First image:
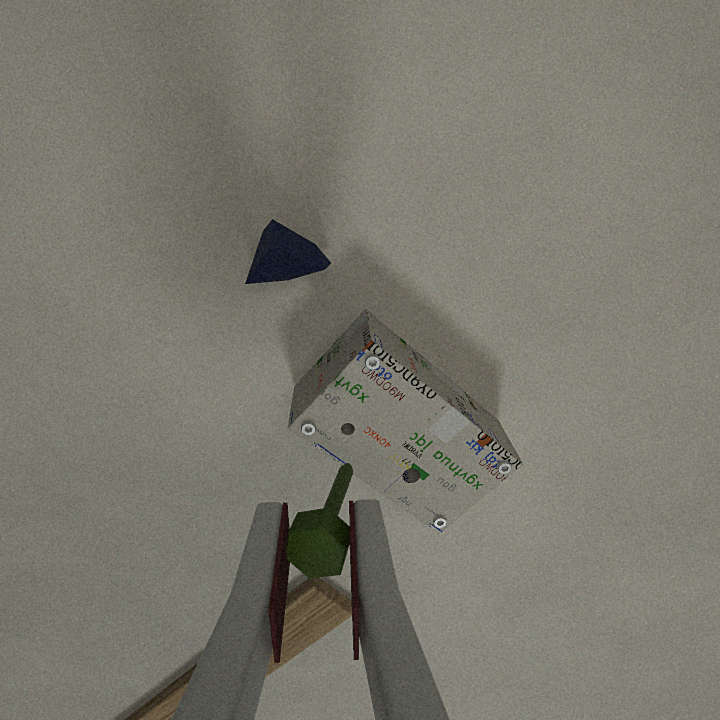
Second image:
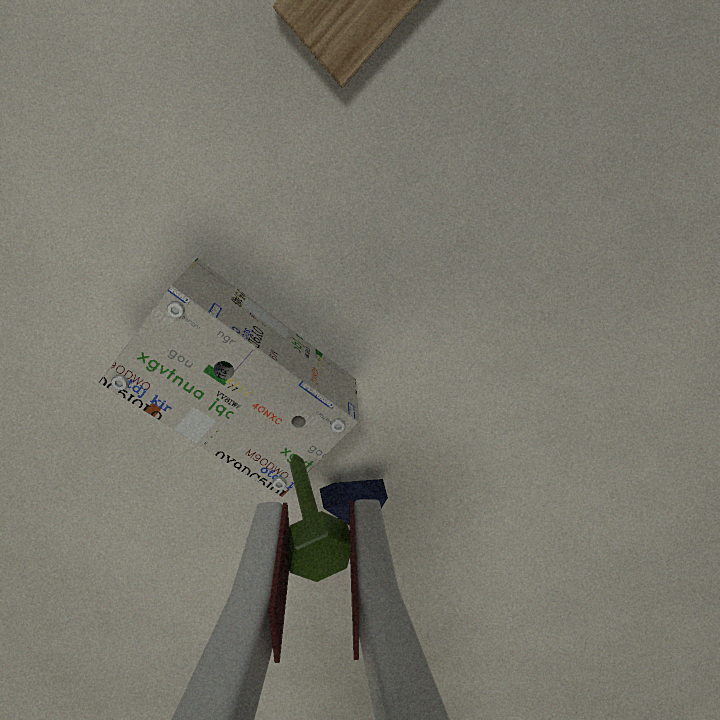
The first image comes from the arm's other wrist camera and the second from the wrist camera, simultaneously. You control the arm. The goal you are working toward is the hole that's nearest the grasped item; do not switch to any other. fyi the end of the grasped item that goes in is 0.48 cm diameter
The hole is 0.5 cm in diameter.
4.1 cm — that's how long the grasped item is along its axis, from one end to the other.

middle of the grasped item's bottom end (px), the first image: (348, 466)
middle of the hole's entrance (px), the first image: (347, 429)
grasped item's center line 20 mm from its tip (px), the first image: (333, 503)
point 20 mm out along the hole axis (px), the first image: (349, 461)
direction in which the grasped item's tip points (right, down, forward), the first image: [0.20, -0.36, 0.91]
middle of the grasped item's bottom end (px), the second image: (295, 457)
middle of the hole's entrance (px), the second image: (298, 422)
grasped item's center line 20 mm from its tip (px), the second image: (306, 501)
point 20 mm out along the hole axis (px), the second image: (294, 455)
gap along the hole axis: 2.19 cm
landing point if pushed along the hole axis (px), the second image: (299, 420)
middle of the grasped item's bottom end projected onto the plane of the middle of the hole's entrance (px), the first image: (346, 430)
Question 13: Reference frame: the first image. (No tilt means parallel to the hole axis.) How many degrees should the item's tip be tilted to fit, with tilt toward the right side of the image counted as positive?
-13.2°
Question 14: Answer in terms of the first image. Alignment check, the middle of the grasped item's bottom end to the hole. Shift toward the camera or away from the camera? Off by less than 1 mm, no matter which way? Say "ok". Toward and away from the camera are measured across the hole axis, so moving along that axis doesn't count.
ok
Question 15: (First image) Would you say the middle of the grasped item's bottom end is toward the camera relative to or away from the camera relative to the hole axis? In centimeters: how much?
away, 0.05 cm
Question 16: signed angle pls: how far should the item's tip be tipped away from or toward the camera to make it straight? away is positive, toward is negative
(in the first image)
-3.4°
